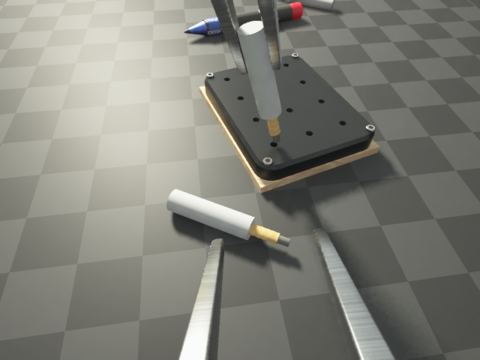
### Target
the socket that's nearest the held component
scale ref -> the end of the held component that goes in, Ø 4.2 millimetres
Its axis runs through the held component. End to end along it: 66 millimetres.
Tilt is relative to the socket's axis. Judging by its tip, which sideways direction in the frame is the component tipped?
Right

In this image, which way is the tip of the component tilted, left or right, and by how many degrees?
Right, 15.3 degrees

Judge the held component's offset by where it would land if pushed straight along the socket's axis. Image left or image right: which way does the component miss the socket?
Image right

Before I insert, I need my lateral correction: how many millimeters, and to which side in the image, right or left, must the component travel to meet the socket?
1 mm, left

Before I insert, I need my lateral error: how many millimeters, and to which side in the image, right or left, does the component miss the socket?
1 mm, right
